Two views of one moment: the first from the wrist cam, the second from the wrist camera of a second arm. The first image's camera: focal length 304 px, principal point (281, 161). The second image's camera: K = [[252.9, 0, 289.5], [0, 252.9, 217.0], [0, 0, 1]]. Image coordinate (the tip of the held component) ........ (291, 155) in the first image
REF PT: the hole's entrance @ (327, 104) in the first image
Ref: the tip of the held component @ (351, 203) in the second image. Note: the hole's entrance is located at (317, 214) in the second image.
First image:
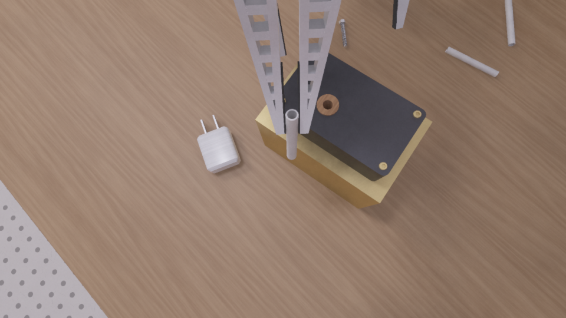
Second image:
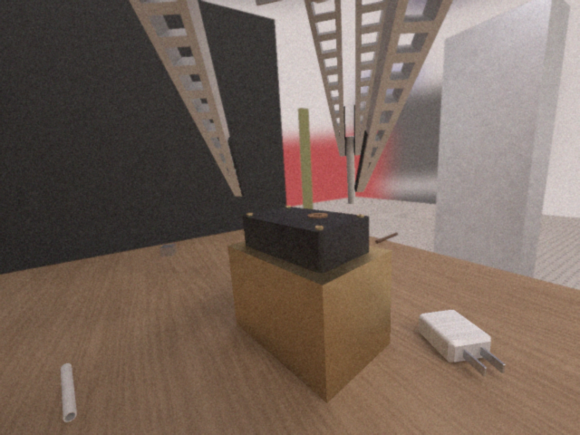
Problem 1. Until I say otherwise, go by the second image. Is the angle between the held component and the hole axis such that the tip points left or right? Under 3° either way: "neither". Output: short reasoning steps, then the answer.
Tip at (351, 203)
50 mm back along its center line: (349, 142)
If it were straight, that would be at (350, 141)
The difference has a component of 1.6 px left
At about 1.29 px/mm, that's 1.6 / 1.29 = 1.2 mm
Its top leans asin(1.2 / 50) = 1° that way, so its tip points right
So: neither
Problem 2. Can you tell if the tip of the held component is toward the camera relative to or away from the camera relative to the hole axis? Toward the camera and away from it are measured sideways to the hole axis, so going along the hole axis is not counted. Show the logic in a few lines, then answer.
The second image: tip at (351, 203), hole at (317, 214)
The first image: tip at (291, 155), hole at (327, 104)
Let g be the gap along the axis, d the offset away from the second image's camera, and s the offset to the right in the second image
s ≈ 26.9 mm
In the second image it looks 8.7 mm out along the axis: 0.98 g + 0.19 d - 0.01 s = 8.7
In the first image it looks -36.0 mm out along the axis: 0.39 g - 0.86 d - 0.32 s = -36.0
Solving: g = 2.7 mm, d = 33.1 mm
So: Away
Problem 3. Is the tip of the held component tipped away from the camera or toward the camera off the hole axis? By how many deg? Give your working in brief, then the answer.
If it were straight, the held component would be seen about 81° from end-on
It's seen about 74° from end-on
Its top leans 81 - 74 = 7° toward the camera, so its tip points away from the camera
So: Away, 7°
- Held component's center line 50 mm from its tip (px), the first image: (292, 118)
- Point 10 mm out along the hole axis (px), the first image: (329, 98)
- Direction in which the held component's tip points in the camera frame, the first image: [0.03, 0.33, 0.94]
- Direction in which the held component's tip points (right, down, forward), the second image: [0.11, 0.94, 0.31]
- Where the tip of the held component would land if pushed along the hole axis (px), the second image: (351, 206)
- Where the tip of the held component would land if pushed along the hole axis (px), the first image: (291, 156)
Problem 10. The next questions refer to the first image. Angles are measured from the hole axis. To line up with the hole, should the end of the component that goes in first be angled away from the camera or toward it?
away
